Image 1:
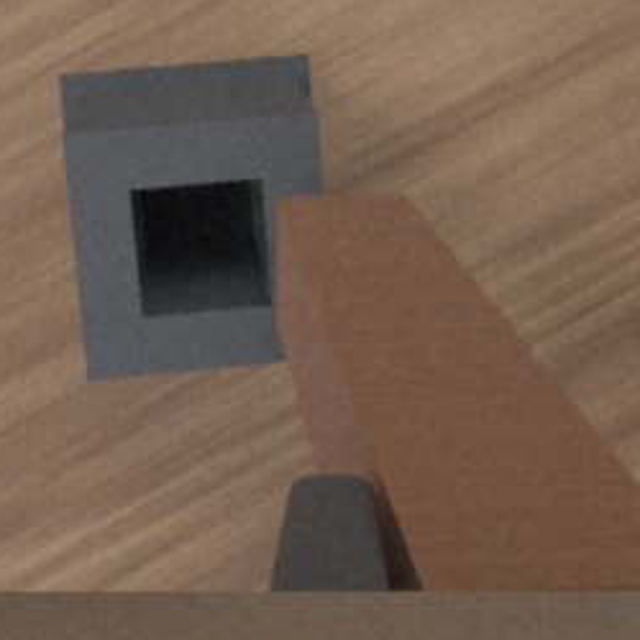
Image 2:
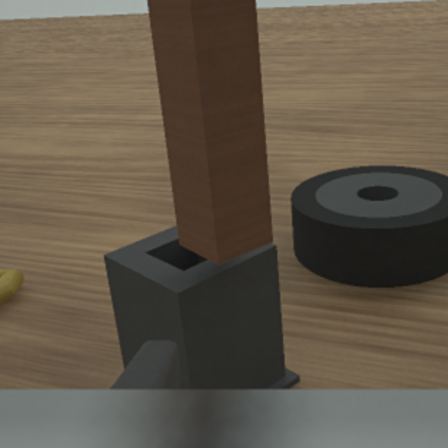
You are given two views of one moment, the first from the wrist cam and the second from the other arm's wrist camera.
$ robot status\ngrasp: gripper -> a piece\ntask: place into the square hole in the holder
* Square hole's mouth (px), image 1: (201, 248)
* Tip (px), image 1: (341, 258)
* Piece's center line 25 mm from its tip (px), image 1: (380, 339)
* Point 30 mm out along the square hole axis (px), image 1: (211, 343)
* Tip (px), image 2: (225, 243)
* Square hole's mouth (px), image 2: (189, 250)
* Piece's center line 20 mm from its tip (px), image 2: (214, 127)
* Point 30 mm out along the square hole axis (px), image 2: (169, 88)
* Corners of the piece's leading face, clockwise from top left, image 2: (179, 244), (232, 224), (273, 241), (218, 264)
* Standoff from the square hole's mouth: 5.2 mm
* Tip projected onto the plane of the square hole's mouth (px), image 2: (228, 270)
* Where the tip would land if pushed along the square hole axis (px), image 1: (334, 245)
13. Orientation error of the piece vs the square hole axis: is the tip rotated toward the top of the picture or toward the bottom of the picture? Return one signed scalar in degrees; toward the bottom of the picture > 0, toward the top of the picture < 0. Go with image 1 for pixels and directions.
0
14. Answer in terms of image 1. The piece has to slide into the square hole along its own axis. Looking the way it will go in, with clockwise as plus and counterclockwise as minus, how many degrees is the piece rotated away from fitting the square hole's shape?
+4°
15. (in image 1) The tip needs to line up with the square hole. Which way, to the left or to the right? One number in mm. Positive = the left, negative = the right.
12.1
